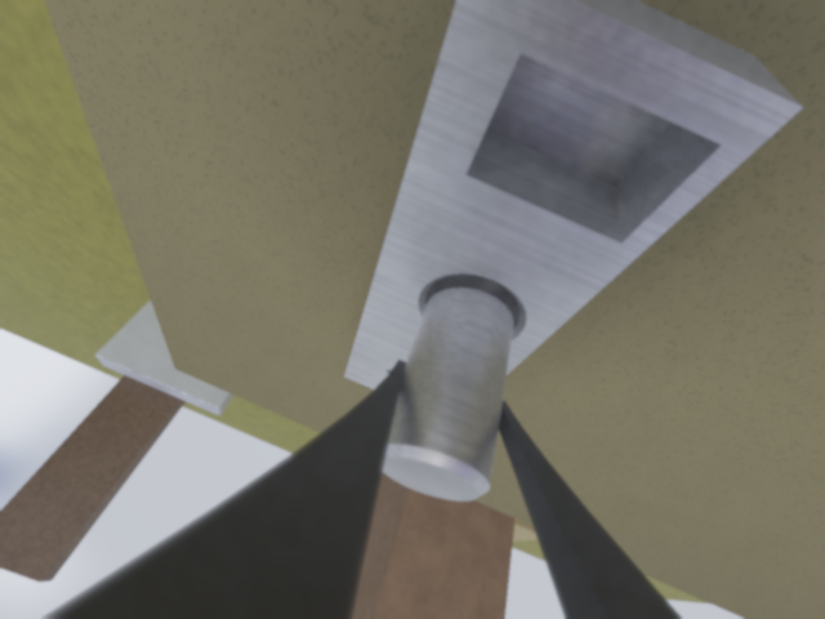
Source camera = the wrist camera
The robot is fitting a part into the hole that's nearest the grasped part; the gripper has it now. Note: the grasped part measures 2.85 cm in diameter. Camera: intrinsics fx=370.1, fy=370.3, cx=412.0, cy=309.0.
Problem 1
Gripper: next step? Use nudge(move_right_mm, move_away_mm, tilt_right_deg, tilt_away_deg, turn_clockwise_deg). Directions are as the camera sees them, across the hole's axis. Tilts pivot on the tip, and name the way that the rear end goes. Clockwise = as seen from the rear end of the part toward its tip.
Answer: nudge(0.2, -0.4, 0, 0, 0)

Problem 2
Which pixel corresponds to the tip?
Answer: (469, 315)

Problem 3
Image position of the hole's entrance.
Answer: (470, 314)

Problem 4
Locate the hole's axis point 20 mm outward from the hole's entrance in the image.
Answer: (457, 364)

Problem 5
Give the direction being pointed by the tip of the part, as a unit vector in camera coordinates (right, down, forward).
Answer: [0.28, -0.73, 0.62]

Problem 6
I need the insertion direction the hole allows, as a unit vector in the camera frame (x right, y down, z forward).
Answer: [0.28, -0.73, 0.62]

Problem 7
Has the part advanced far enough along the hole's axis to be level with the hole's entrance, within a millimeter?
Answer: Yes

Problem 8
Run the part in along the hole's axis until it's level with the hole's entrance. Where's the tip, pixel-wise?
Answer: (469, 314)

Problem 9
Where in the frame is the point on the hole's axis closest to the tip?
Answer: (470, 314)
